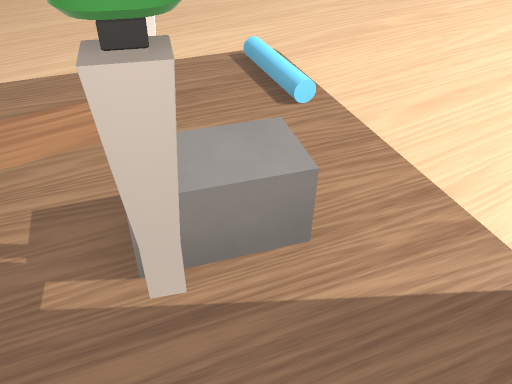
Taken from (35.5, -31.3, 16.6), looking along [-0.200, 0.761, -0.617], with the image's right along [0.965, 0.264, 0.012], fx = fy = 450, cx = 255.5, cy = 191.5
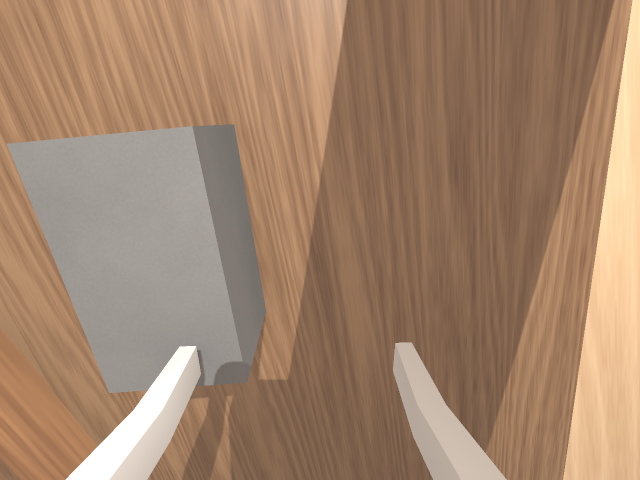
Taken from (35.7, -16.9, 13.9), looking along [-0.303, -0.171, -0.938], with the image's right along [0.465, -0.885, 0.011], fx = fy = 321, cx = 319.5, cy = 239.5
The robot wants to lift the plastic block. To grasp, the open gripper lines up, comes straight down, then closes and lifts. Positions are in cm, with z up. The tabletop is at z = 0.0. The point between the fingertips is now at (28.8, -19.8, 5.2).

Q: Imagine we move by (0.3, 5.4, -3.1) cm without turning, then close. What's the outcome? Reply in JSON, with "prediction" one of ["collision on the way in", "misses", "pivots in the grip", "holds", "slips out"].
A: {"prediction": "holds"}
